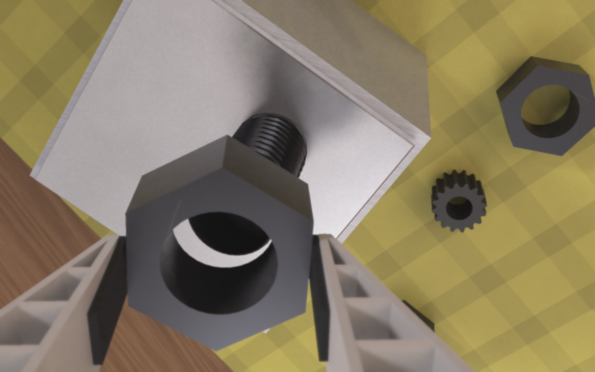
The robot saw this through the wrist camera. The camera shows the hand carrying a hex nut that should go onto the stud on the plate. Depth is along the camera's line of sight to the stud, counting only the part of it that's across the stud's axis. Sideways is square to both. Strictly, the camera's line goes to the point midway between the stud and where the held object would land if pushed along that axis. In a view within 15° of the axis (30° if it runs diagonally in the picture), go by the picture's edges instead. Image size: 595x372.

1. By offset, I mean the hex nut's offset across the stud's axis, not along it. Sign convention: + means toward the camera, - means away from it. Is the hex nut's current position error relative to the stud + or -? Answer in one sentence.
The error is +.

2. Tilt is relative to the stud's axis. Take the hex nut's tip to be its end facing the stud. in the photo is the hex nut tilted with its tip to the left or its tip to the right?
left

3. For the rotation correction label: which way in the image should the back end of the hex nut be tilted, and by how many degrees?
Left, 11°
